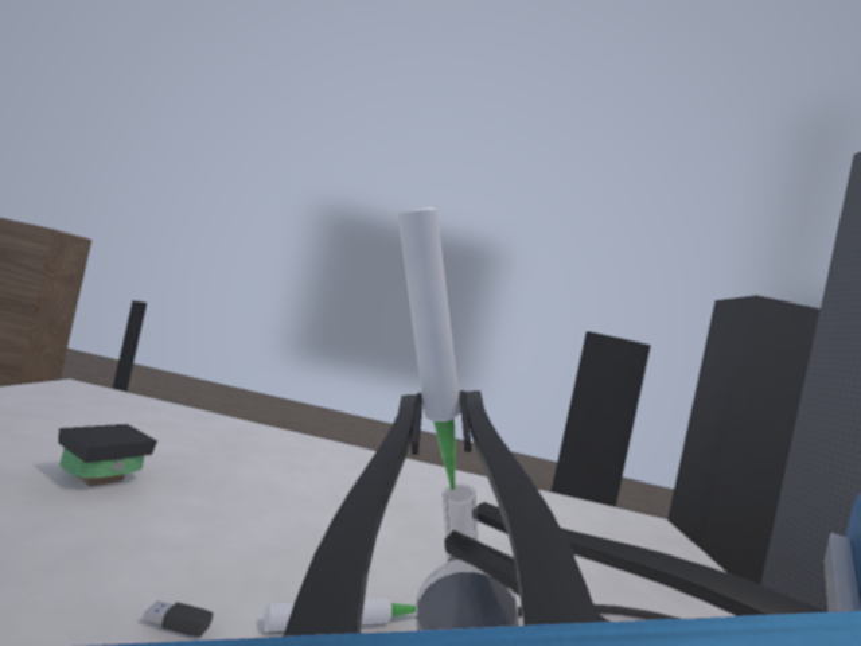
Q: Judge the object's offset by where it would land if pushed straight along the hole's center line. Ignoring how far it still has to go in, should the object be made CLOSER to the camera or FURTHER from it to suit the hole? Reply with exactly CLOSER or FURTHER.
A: FURTHER

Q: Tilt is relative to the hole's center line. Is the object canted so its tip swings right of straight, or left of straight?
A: Right

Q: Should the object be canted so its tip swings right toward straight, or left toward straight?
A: Left

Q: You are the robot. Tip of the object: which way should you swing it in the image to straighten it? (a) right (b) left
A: b

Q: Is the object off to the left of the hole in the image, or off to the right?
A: It's off to the left.

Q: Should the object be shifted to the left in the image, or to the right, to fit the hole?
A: It should be shifted to the right.

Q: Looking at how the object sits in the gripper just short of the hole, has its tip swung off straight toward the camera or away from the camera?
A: Its tip has swung 5° toward the camera.
